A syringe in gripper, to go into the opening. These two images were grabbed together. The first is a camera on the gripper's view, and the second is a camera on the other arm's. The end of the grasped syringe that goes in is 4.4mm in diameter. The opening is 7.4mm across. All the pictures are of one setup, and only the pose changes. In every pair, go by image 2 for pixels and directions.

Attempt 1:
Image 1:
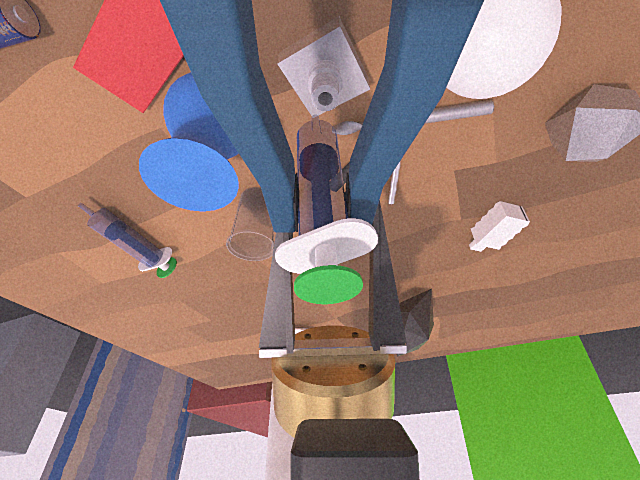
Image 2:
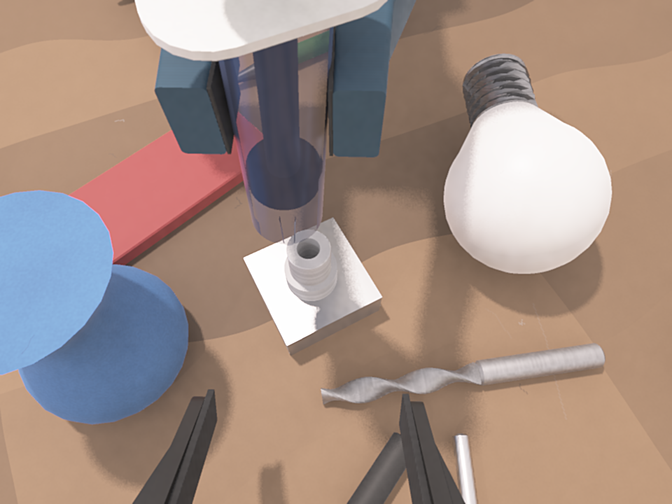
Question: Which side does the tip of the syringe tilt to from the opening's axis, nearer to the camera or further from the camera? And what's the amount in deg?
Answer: 1° further
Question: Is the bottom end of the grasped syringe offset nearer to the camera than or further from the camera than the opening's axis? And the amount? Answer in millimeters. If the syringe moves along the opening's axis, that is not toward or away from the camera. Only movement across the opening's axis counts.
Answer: 2 mm nearer
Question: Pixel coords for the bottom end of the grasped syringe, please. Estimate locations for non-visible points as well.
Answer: [288, 240]
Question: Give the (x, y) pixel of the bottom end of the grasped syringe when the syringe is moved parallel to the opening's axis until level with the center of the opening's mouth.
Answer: [292, 257]
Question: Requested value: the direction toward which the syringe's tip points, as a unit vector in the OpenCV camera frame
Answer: [-0.06, 0.44, 0.90]

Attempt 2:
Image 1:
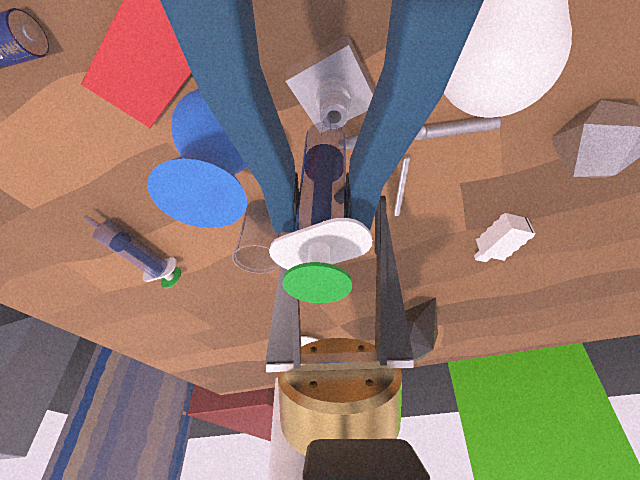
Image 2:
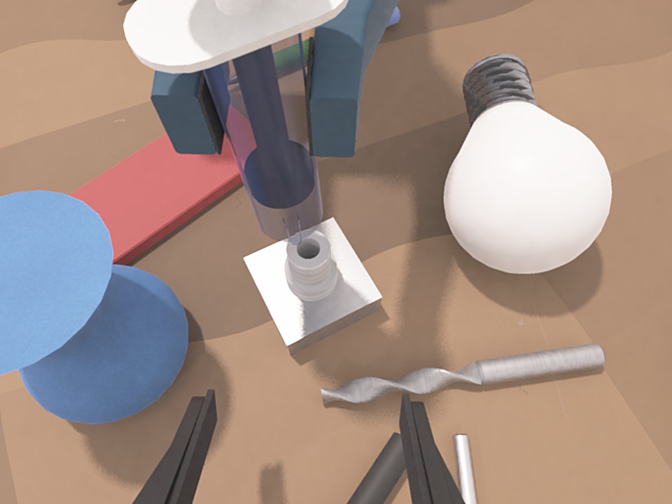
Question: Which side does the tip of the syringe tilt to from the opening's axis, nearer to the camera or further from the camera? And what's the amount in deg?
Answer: 1° nearer
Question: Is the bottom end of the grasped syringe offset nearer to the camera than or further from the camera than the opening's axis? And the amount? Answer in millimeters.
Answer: 1 mm further
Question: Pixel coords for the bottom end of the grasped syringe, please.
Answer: [296, 240]
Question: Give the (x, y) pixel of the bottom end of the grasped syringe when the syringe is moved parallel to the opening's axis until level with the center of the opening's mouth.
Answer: [297, 246]
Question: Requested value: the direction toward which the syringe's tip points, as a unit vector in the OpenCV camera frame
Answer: [0.04, 0.46, 0.89]

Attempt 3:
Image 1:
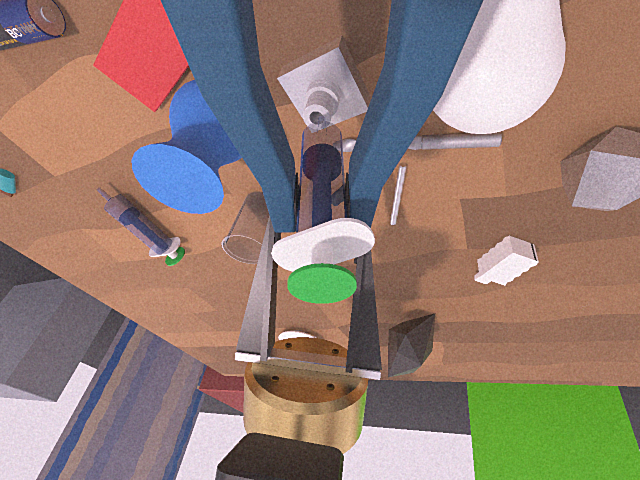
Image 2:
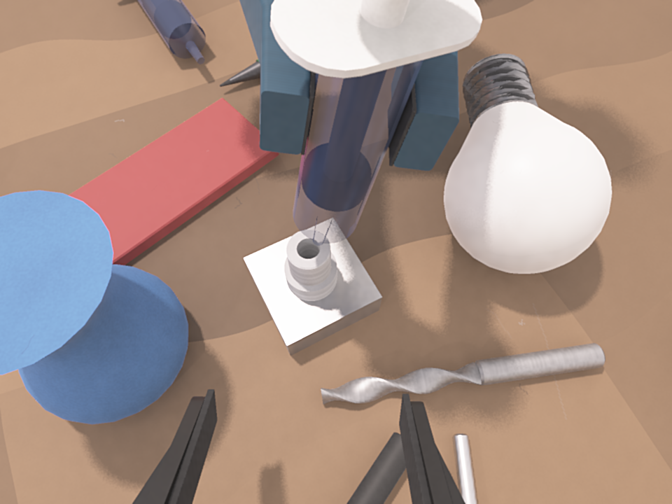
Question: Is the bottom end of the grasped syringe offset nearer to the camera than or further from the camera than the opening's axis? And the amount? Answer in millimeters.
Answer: 1 mm further
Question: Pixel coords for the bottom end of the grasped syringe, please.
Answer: [318, 240]
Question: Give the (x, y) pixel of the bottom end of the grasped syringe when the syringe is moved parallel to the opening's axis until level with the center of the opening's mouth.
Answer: [318, 244]
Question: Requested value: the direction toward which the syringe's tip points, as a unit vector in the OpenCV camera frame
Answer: [-0.16, 0.45, 0.88]

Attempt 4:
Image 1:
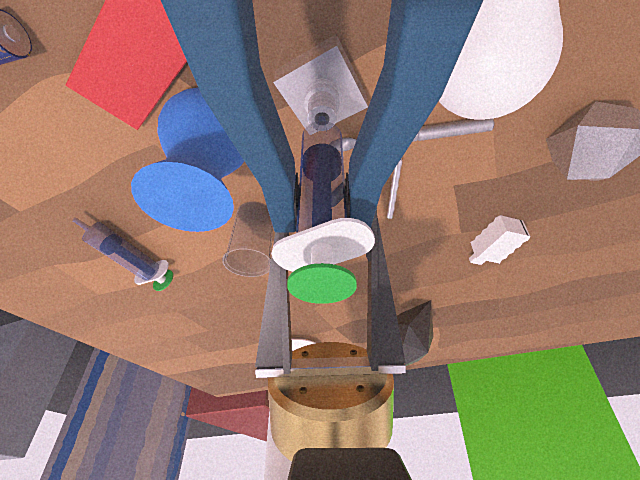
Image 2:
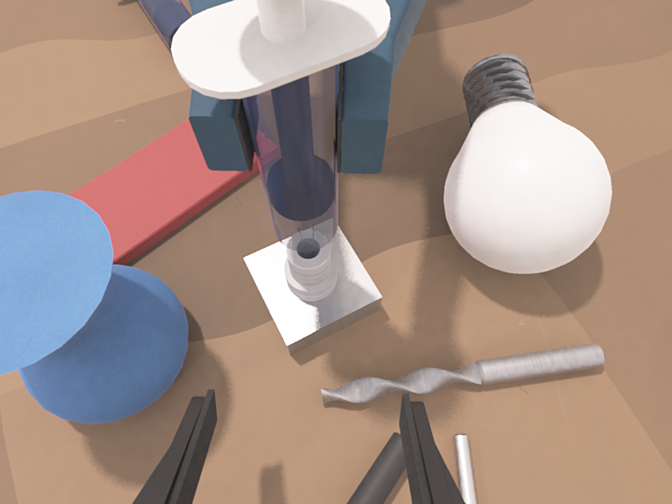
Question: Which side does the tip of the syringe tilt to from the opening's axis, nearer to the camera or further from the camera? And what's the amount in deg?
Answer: 0°
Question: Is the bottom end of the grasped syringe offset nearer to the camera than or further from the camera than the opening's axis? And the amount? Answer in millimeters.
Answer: 0 mm
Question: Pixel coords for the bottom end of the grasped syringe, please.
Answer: [308, 248]
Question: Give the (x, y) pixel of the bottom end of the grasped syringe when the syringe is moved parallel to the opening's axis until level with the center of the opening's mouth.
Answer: [308, 248]
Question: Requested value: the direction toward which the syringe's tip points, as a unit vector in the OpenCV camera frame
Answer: [0.00, 0.45, 0.89]
